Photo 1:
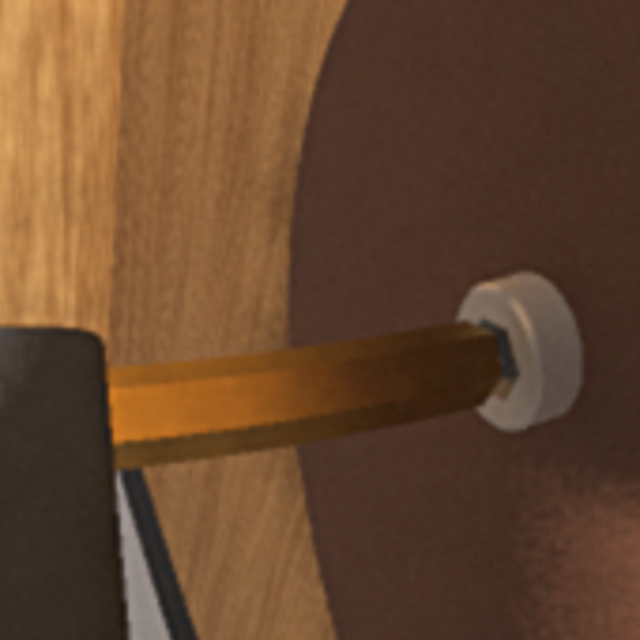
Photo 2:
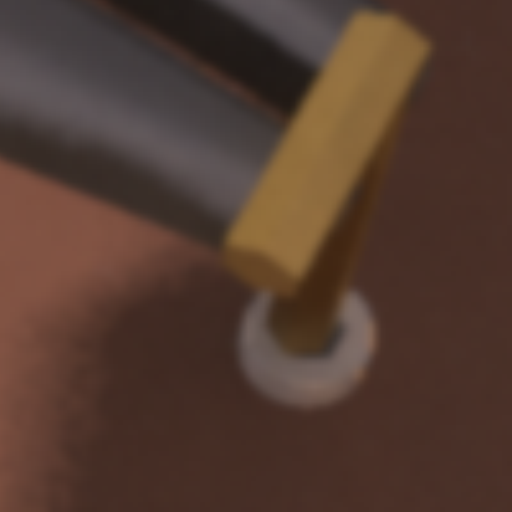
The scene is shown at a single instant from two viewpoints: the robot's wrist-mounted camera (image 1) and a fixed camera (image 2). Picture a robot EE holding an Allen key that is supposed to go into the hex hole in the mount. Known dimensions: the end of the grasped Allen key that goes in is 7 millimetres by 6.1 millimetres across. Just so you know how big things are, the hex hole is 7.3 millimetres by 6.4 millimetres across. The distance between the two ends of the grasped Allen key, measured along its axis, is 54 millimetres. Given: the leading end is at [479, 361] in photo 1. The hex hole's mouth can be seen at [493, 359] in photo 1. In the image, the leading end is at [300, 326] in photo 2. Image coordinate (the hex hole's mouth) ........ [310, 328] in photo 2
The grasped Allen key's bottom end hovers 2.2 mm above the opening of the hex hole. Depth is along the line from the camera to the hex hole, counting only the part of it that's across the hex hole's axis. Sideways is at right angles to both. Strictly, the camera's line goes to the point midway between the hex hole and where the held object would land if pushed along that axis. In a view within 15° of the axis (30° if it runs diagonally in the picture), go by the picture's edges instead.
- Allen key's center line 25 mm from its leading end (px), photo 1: [173, 412]
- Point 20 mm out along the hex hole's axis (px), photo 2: [349, 220]
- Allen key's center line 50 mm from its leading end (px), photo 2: [368, 78]
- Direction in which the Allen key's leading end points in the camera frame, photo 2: [0.09, 0.23, 0.97]
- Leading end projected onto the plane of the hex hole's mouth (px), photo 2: [296, 337]
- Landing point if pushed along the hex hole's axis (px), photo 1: [503, 354]
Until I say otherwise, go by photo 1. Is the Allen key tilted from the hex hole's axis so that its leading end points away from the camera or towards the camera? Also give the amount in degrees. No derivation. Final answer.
Away, 7 degrees
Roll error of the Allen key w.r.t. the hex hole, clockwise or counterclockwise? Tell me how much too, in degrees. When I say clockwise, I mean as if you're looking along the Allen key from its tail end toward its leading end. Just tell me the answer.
0 degrees
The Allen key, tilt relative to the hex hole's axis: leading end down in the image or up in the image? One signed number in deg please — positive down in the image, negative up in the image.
4
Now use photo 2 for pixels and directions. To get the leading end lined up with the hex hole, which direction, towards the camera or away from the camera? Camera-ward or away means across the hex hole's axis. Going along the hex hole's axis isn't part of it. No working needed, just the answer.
Away
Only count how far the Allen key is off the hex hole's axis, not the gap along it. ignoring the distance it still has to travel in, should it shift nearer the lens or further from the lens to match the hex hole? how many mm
further from the lens, 1.4 mm
